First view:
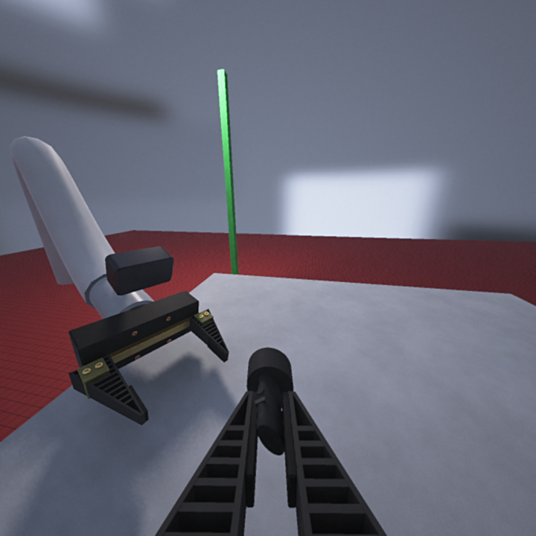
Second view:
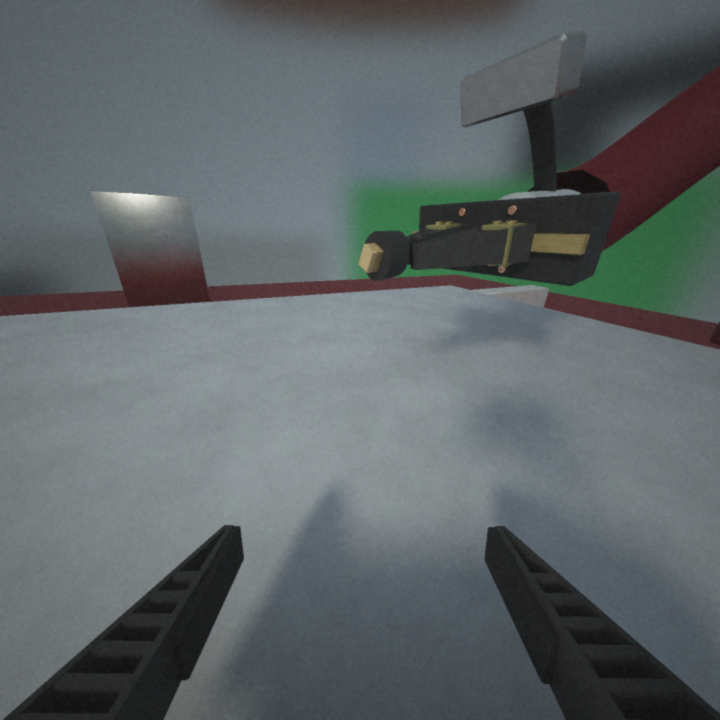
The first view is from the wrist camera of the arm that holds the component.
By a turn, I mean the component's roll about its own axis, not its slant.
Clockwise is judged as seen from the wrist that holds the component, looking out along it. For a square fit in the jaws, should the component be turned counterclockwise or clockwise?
clockwise

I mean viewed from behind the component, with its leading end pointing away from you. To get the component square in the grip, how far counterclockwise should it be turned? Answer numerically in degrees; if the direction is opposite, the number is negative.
-28

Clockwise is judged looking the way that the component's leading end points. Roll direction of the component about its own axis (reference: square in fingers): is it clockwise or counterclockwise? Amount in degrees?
counterclockwise, 28 degrees

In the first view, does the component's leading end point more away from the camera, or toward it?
away
